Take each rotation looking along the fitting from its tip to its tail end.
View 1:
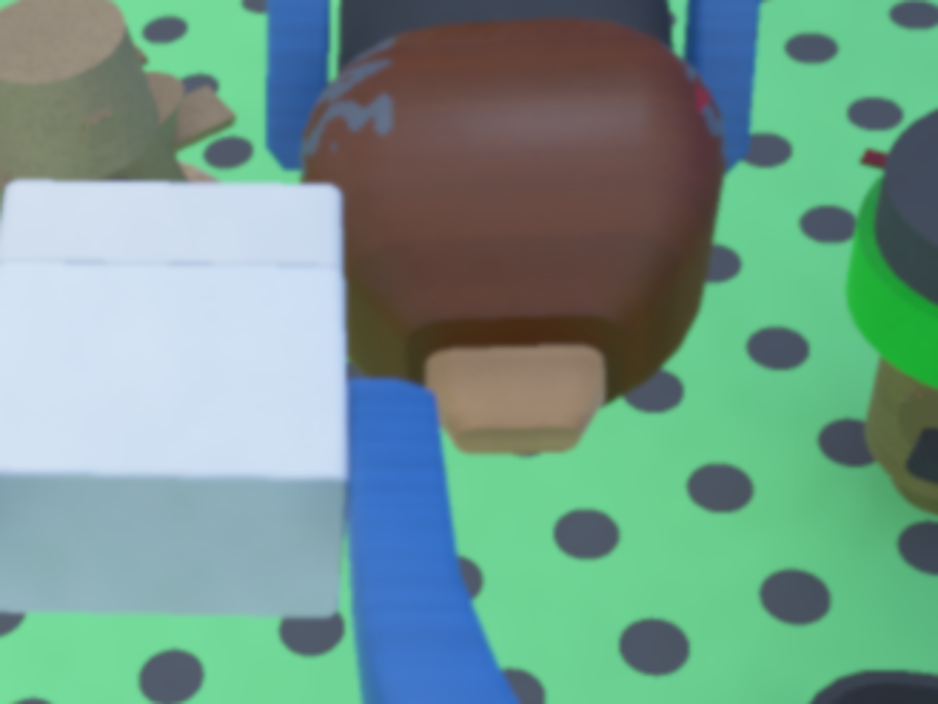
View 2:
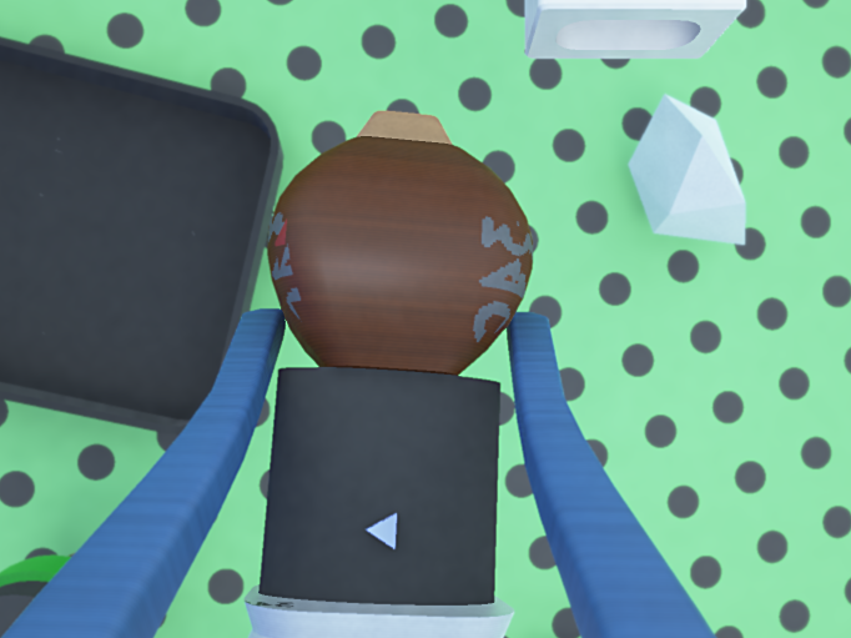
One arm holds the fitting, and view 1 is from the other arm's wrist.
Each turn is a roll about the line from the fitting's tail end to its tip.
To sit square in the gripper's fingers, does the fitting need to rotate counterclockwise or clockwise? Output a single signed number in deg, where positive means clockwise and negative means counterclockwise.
7
